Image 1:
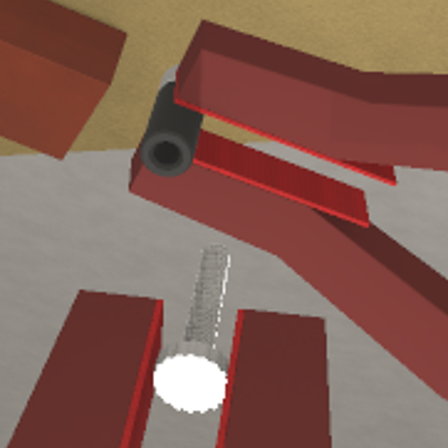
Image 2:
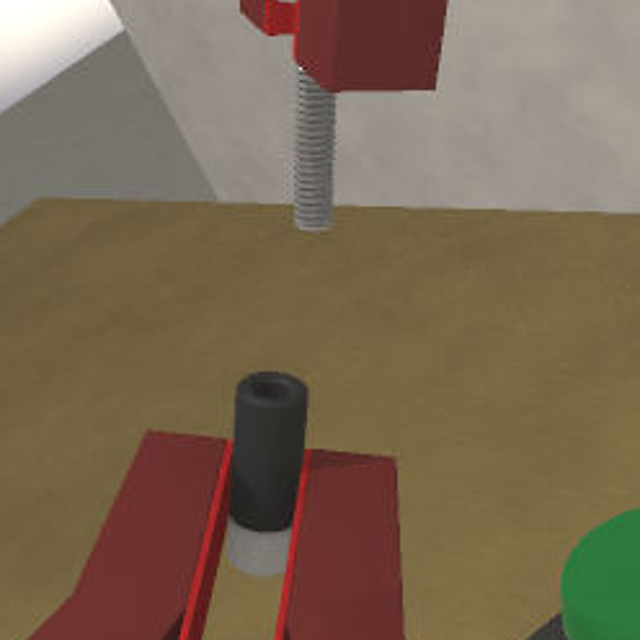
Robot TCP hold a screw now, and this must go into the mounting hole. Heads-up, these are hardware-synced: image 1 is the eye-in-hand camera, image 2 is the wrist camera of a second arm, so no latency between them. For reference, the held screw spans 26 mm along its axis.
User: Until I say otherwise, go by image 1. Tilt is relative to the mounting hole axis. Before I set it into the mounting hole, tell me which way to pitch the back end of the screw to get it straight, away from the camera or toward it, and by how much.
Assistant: Toward the camera by 3°
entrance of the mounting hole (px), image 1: (166, 155)
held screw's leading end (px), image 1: (216, 253)
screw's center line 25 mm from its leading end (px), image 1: (191, 379)
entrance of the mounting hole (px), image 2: (272, 386)
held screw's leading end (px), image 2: (313, 224)
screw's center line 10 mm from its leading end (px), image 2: (315, 128)
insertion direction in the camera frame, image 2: [-0.05, 0.91, 0.41]
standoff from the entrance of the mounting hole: 24 mm
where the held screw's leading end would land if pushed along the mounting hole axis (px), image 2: (297, 433)
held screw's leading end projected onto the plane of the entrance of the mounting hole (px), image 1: (234, 162)
